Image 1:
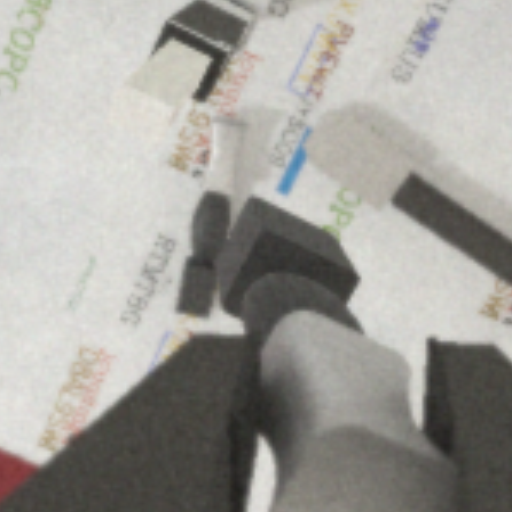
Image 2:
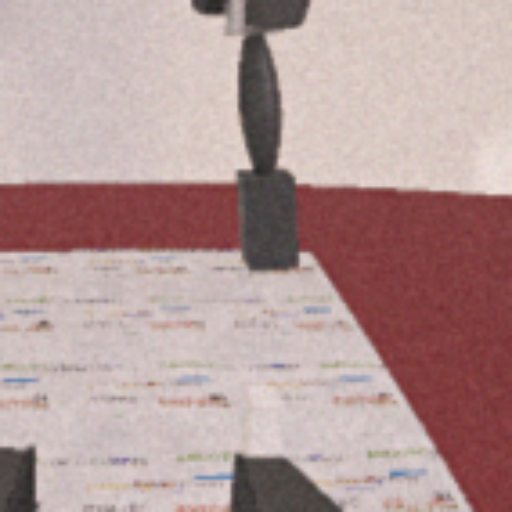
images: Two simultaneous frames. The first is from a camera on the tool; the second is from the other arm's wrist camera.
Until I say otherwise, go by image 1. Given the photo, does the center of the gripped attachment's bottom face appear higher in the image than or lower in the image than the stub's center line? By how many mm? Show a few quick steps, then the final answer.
Leading end at [275, 250], stub at [139, 114]
Gap along the axis ≈ 23.2 mm
Pushed straight on, it lands at [280, 211]
Its miss has a component of 95.7 px down in the image
Scale that way ≈ 5.49 px/mm
Offset = 95.7 / 5.49 = 17.4 mm
Answer: Lower, 17.4 mm
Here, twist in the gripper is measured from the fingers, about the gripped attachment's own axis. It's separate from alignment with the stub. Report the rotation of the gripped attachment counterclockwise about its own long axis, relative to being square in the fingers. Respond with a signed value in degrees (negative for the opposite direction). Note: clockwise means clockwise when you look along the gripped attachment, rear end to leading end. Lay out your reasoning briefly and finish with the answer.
Across its leading end, its midline runs from [256, 285] to [294, 214]
Square in the fingers, that would run from [274, 289] to [275, 210]
So it's rolled about 27° clockwise
Answer: -27
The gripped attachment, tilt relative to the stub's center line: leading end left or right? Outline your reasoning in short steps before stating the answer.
Leading end at [275, 250]
50 mm back along its center line: [314, 358]
If it were straight, that would be at [256, 380]
The difference has a component of 57.4 px right
At about 8.66 px/mm, that's 57.4 / 8.66 = 6.6 mm
Its rear end leans asin(6.6 / 50) = 8° that way, so its leading end points left
Answer: Left
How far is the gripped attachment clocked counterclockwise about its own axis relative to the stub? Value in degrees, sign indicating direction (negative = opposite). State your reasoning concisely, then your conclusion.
Across its leading end, its midline runs from [256, 285] to [294, 214]
Matched to the stub, that would run from [257, 286] to [293, 214]
So it's rolled about 1° clockwise
Answer: -1
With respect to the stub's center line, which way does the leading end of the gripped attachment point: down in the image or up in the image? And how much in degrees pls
Down, 3 deg
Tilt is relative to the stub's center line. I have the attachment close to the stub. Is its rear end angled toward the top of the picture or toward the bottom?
Top
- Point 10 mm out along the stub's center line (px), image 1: [129, 125]
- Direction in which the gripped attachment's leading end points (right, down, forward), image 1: [-0.09, -0.28, 0.96]
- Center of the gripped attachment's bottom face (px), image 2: [269, 262]
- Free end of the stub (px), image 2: [265, 396]
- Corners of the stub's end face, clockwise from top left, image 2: [247, 386], [276, 386], [284, 406], [253, 407]
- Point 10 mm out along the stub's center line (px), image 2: [269, 359]
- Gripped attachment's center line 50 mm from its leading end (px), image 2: [257, 71]
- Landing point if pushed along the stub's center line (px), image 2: [262, 342]
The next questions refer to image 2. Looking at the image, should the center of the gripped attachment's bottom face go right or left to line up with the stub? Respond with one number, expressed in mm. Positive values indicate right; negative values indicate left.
2.1
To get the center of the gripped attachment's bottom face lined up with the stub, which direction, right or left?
Right
